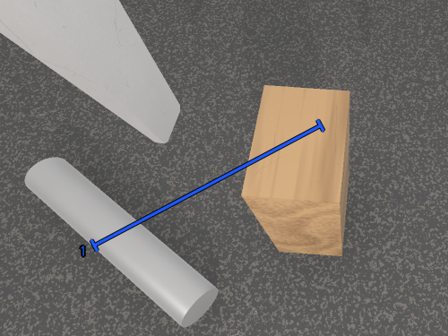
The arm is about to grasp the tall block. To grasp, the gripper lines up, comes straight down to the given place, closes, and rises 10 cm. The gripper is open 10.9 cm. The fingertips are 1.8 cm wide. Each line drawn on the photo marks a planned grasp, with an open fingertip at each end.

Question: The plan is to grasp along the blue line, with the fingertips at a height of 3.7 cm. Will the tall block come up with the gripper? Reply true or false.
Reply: false
